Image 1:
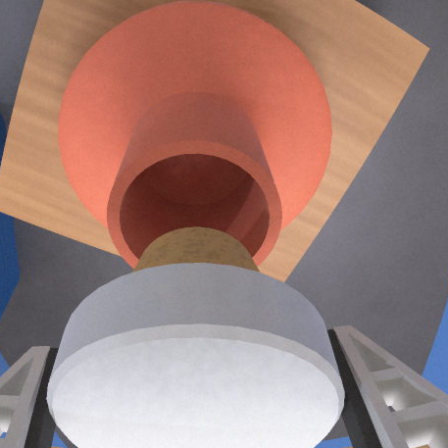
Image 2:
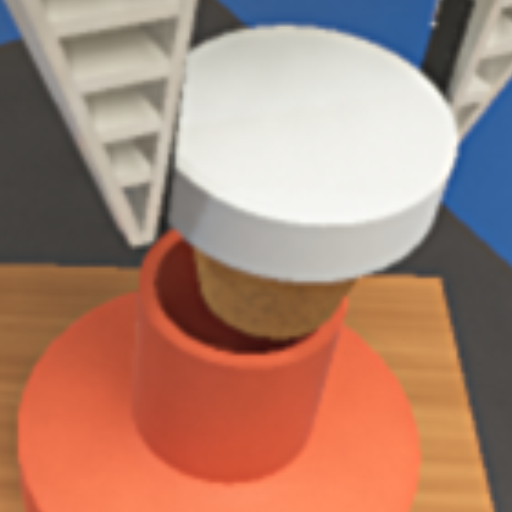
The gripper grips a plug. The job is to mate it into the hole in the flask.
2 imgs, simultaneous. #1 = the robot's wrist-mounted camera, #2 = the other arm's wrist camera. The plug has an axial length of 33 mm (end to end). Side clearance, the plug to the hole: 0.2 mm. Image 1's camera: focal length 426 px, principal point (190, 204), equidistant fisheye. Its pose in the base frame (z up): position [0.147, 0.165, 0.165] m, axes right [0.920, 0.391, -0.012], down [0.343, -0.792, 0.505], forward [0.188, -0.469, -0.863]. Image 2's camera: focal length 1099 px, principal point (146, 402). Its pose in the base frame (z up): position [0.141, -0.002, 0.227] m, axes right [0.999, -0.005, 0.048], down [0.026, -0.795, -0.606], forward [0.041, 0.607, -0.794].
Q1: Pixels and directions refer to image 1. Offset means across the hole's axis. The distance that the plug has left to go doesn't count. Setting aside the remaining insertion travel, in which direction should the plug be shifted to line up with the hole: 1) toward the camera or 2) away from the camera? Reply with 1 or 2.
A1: 1
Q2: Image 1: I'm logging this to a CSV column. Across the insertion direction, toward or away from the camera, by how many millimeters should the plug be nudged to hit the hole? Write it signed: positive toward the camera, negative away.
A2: 7
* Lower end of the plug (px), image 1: (196, 275)
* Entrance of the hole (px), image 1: (194, 223)
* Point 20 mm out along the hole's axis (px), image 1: (193, 292)
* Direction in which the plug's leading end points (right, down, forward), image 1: [0.01, -0.51, 0.86]
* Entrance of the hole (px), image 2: (243, 286)
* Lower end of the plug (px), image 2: (271, 283)
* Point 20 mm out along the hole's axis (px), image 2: (258, 195)
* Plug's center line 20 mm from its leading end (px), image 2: (290, 186)
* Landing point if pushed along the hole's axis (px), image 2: (264, 315)
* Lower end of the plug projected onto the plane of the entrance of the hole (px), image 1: (196, 252)
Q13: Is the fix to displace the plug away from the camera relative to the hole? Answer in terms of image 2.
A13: Yes
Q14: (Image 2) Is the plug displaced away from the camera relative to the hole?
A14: No
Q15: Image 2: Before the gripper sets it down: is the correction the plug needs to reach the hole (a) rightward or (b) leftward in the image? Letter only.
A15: b
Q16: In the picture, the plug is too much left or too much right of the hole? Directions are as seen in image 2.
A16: Too much right
